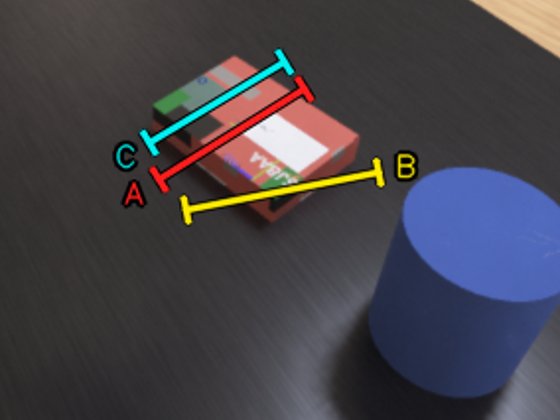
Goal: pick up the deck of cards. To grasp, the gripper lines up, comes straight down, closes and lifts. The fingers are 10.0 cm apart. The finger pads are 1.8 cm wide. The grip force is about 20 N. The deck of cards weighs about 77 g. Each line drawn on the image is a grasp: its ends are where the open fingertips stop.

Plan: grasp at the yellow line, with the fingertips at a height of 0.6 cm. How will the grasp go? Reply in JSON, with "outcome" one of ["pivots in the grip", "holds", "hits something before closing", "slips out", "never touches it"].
{"outcome": "slips out"}
